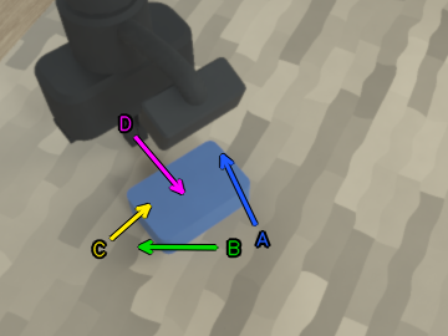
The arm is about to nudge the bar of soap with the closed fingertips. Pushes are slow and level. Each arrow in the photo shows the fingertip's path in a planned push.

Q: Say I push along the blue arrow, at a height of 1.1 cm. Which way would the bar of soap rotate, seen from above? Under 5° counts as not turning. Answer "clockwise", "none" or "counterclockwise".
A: counterclockwise
